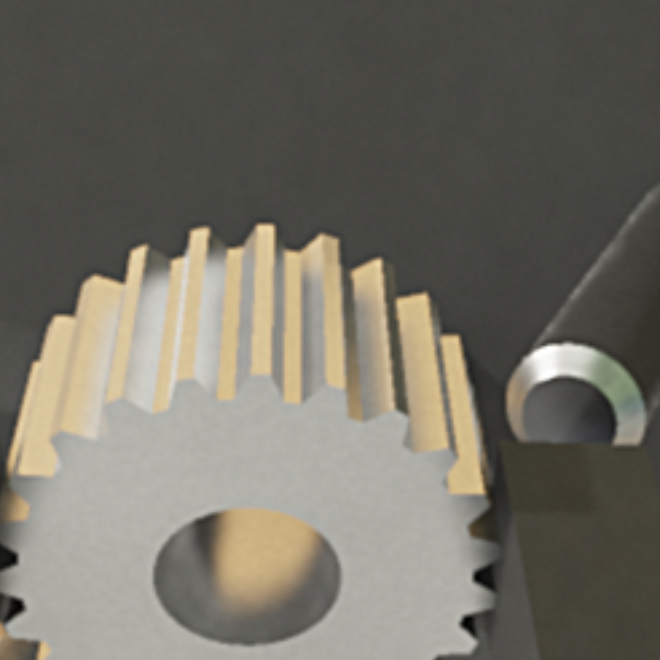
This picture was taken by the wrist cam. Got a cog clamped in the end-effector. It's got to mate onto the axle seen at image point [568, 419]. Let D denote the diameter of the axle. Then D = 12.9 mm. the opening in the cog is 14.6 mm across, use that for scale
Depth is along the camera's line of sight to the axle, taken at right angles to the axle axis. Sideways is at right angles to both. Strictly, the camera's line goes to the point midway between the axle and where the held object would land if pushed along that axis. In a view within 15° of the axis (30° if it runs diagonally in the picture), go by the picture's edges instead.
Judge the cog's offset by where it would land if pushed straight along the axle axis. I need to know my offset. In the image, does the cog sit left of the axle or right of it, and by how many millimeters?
Left of it, 21.7 mm
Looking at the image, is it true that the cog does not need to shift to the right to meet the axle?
No
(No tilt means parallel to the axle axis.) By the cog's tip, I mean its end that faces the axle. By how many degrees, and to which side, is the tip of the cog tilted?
27° to the left
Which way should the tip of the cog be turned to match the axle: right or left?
Right
